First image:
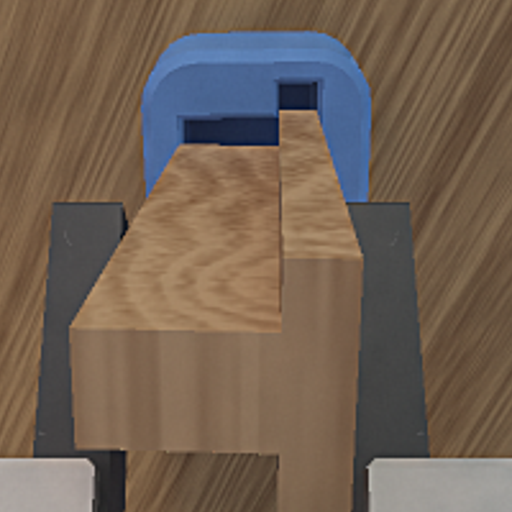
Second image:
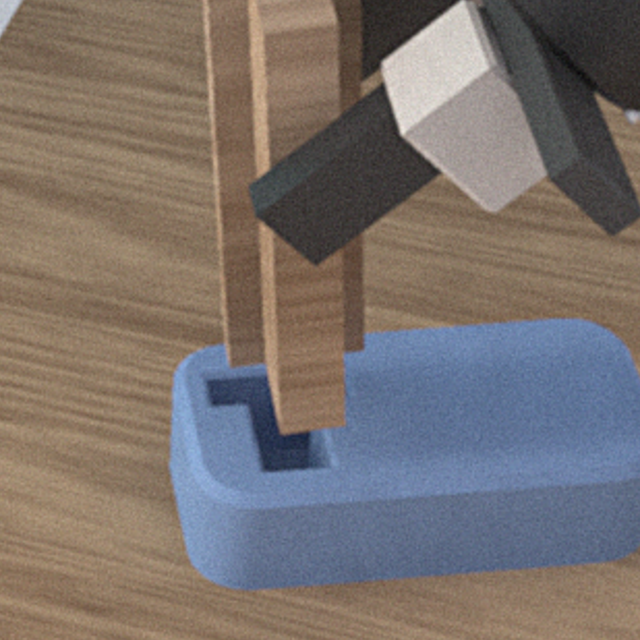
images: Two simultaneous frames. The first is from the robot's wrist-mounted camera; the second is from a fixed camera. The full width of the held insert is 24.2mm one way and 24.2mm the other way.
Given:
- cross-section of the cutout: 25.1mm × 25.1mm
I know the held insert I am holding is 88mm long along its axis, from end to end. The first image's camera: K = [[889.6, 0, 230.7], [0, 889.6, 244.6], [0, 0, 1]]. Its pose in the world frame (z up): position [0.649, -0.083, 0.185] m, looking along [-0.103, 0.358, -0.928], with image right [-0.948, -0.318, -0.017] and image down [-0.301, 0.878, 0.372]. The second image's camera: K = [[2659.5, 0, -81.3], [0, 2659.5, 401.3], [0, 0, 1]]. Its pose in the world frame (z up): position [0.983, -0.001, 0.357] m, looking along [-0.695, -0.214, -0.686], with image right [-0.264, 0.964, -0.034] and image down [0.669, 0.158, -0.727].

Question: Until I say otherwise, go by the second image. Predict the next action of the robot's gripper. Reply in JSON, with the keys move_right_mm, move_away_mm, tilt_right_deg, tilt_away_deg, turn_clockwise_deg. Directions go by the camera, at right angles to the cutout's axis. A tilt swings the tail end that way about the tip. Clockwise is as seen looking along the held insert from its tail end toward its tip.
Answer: {"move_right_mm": -2.3, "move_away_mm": 0.1, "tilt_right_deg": 5, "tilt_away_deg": 3, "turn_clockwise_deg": -1}
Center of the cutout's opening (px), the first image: (249, 150)
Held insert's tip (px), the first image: (246, 176)
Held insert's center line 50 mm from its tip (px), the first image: (233, 259)
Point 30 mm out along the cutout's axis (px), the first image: (250, 203)
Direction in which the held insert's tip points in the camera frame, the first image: [0.05, -0.28, 0.96]
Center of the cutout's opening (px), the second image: (286, 417)
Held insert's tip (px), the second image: (302, 381)
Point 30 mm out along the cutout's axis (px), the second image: (296, 292)
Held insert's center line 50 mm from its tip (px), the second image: (294, 168)
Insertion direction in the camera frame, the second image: [0.03, 0.73, 0.69]
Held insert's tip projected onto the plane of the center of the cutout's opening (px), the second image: (298, 419)
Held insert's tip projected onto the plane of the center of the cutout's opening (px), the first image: (246, 162)

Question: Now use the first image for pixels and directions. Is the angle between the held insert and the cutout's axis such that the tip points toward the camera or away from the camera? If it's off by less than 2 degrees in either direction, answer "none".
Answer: Away

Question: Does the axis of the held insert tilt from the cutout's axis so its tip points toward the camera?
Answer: No
